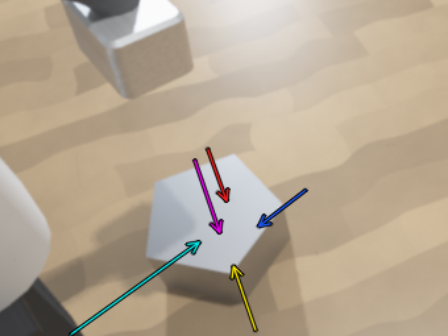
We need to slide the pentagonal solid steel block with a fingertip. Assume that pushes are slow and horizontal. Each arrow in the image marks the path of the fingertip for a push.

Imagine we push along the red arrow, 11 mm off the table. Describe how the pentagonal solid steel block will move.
It slides, and turns clockwise by about 10° (seen from above).
